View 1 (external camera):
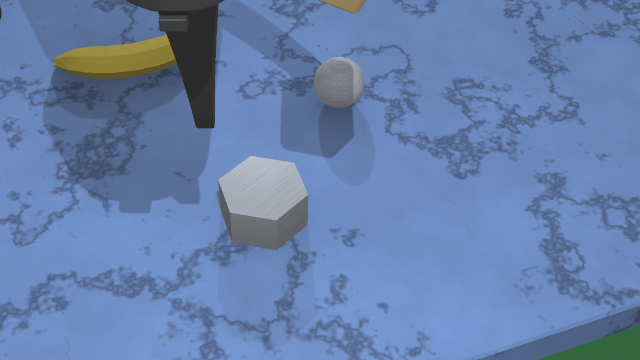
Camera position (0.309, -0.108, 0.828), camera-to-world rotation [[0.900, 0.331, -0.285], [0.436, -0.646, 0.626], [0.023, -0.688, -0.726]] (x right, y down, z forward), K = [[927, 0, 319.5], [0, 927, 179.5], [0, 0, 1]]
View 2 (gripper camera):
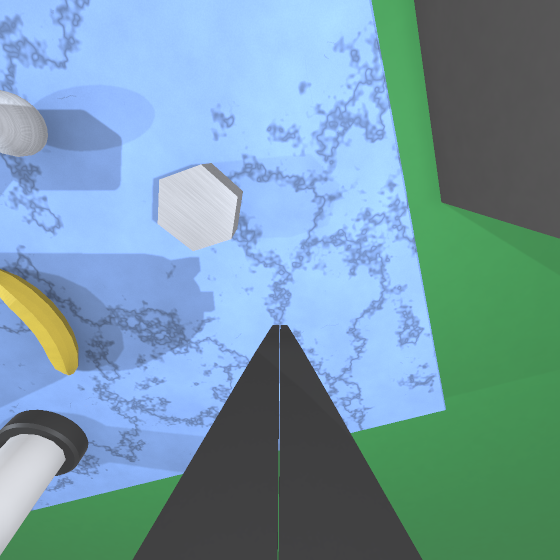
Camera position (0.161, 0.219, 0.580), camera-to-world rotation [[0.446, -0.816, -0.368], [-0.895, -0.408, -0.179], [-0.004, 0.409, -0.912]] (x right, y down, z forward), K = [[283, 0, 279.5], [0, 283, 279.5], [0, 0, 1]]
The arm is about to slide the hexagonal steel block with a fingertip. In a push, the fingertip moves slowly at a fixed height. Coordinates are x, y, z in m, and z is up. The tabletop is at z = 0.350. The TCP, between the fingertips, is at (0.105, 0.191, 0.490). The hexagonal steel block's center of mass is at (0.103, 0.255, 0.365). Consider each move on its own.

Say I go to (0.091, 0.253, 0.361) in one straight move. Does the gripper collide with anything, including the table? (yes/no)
yes

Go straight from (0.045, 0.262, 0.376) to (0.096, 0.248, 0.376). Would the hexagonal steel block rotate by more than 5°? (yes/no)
yes

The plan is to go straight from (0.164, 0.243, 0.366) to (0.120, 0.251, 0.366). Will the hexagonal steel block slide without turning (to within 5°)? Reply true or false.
true
